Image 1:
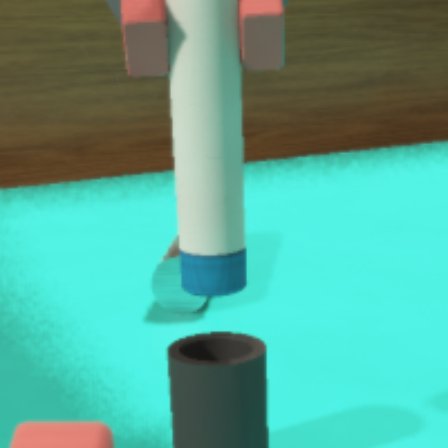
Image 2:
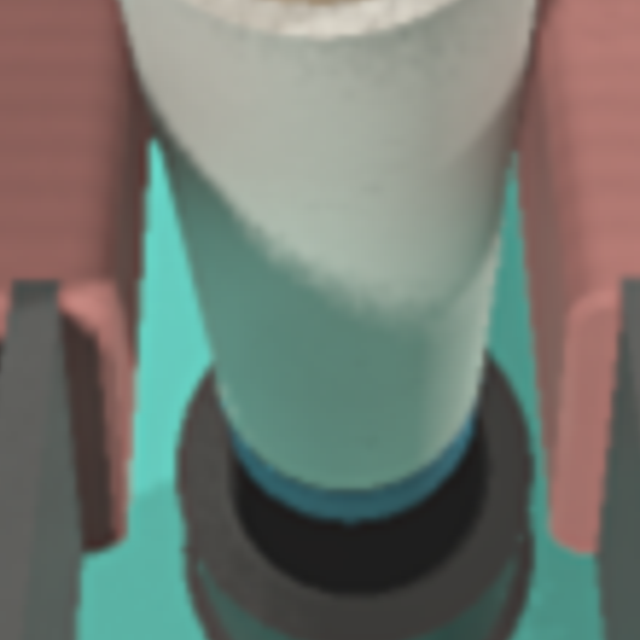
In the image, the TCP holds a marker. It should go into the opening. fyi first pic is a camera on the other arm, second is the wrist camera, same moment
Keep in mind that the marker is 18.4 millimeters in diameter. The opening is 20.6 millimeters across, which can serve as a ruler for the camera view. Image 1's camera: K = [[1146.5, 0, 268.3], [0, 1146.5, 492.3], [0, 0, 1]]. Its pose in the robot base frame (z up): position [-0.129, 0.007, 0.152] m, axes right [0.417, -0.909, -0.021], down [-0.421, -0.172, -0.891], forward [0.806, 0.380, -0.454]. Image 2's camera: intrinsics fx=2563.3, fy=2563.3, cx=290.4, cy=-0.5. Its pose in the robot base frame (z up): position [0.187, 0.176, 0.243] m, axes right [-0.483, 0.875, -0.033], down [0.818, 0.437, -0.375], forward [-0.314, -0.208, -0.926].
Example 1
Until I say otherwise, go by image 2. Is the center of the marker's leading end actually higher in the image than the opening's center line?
yes
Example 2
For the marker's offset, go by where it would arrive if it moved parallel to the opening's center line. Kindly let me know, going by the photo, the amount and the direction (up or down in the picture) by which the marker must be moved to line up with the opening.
Down, 1 mm
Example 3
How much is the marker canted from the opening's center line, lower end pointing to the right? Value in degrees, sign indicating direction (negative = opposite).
0
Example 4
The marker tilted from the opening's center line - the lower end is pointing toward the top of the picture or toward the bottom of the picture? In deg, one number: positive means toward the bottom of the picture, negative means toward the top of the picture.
0
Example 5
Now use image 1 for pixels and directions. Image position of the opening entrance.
(216, 348)
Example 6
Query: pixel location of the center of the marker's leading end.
(214, 288)
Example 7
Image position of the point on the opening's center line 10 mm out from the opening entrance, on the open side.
(215, 314)
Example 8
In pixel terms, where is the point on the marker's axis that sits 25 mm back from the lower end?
(210, 198)
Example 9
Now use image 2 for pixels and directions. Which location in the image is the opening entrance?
(353, 465)
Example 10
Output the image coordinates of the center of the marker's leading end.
(349, 397)
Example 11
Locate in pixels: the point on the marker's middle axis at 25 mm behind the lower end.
(345, 307)
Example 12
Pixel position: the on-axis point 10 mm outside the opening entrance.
(352, 438)
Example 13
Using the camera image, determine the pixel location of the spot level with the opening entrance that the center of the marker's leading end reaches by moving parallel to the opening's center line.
(352, 449)
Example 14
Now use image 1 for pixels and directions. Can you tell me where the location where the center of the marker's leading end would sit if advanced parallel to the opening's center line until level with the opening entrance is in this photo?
(217, 349)
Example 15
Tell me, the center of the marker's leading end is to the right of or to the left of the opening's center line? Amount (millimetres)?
0 mm
